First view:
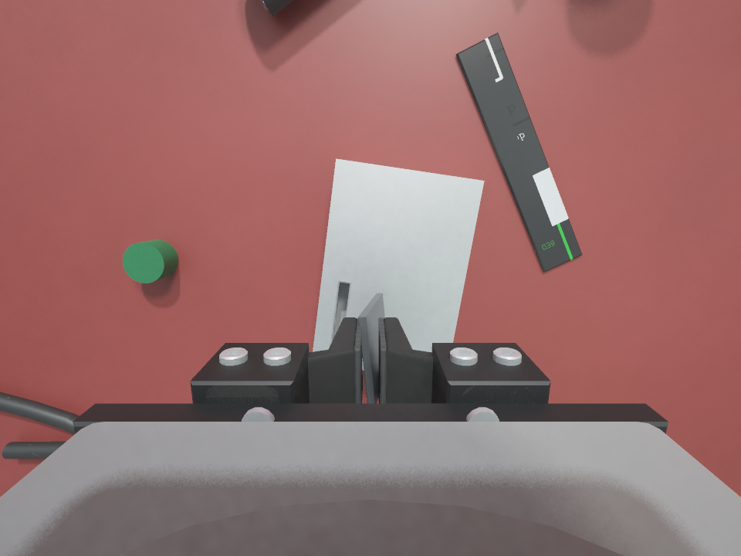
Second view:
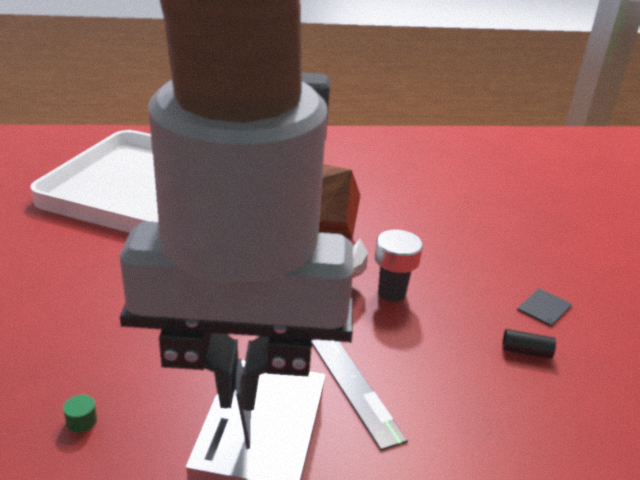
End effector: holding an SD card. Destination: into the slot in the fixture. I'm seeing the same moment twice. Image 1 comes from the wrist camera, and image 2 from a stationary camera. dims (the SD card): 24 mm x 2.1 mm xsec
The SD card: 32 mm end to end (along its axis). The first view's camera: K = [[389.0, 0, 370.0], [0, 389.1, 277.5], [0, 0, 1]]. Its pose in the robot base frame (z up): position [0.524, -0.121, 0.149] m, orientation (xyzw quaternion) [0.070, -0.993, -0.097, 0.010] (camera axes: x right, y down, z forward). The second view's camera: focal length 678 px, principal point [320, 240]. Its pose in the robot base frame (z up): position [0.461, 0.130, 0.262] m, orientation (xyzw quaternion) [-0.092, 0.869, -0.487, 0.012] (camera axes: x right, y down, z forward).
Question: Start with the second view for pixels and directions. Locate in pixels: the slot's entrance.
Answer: [216, 438]
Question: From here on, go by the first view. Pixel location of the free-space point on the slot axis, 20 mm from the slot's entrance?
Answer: [335, 337]
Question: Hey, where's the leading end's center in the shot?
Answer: [383, 328]
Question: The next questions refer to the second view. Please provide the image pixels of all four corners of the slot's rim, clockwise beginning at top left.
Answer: [221, 417], [228, 418], [212, 460], [204, 459]
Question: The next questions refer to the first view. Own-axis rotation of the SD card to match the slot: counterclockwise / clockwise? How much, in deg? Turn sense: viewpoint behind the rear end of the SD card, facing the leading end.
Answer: Clockwise, 14°
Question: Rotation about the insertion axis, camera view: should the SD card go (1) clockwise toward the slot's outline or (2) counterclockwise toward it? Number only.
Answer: 1
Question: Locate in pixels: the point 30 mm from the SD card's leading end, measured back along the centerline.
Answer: [368, 359]
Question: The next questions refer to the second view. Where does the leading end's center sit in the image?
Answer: [249, 430]
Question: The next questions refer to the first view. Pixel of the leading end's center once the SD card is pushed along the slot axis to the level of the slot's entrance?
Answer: [382, 320]
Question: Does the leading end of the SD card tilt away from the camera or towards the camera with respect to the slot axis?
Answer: Away
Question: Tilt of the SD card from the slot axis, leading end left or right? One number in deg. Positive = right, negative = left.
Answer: 10
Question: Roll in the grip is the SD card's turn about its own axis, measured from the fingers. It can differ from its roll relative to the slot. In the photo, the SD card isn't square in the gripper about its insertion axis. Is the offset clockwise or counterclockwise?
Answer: Counterclockwise
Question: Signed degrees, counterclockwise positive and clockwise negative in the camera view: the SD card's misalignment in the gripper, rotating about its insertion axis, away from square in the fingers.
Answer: 6°
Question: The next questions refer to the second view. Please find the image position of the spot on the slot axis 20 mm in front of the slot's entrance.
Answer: [216, 407]
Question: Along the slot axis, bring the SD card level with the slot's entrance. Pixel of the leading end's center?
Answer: [249, 442]
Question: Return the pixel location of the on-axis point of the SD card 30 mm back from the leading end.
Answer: [239, 379]
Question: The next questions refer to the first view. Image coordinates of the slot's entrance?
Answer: [340, 318]
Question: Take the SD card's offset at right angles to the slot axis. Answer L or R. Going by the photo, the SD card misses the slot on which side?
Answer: R
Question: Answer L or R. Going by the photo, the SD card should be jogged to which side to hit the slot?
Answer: L
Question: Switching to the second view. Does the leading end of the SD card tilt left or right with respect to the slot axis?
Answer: Right
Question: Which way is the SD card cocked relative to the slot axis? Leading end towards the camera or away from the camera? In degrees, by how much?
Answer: Towards, 4°
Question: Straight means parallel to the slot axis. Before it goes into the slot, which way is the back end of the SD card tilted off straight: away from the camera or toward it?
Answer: The back end is tilted 4° away from the camera.
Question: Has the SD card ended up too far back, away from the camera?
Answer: No
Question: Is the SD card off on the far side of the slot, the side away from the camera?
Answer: No
